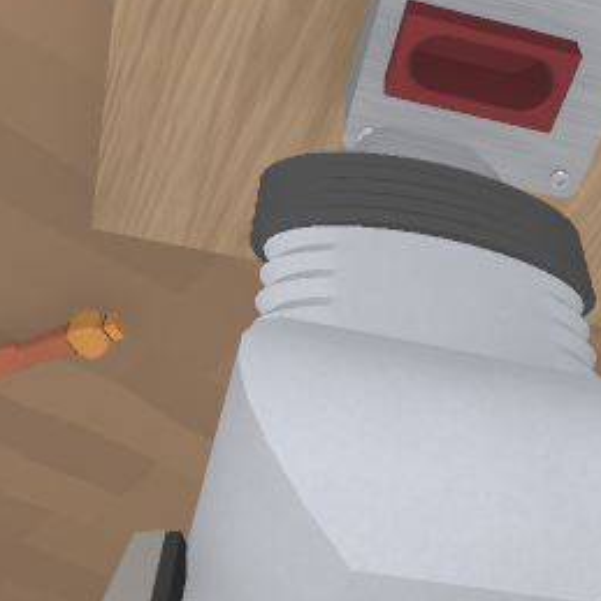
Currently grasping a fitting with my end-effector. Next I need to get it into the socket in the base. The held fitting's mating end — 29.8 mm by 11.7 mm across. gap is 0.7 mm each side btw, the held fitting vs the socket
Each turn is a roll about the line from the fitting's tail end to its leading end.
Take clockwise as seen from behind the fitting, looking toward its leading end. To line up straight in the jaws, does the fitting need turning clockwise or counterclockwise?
counterclockwise
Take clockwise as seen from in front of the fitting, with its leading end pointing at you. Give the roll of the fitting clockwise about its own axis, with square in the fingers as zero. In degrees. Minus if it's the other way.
-21.6
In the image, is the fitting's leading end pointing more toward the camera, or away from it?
away
